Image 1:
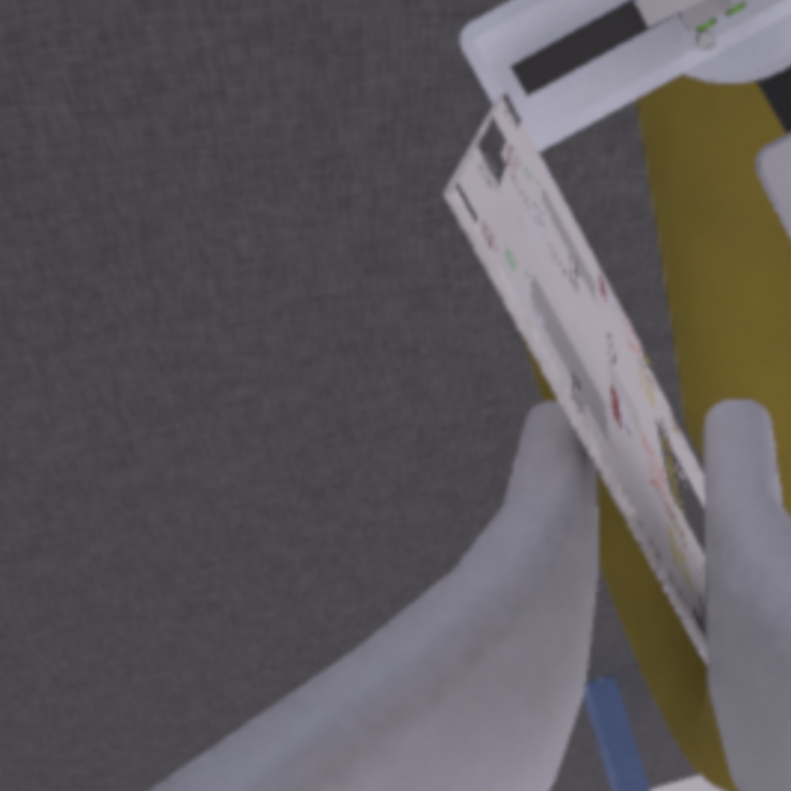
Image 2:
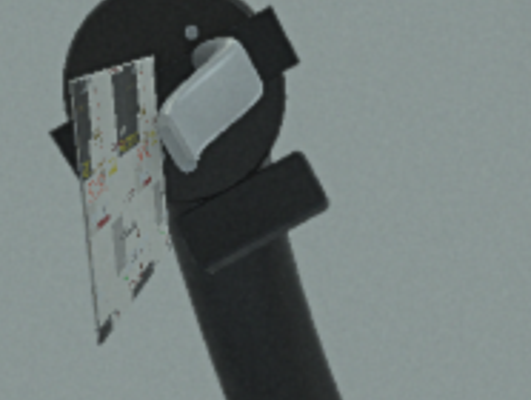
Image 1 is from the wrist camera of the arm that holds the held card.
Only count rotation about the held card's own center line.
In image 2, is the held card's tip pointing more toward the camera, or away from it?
Toward

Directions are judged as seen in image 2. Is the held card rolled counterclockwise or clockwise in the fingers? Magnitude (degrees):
Clockwise, 26°

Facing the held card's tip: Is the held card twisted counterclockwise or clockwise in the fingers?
Clockwise

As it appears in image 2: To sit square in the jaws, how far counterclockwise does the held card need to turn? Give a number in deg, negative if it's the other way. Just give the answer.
26

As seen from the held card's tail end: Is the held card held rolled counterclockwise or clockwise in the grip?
Counterclockwise
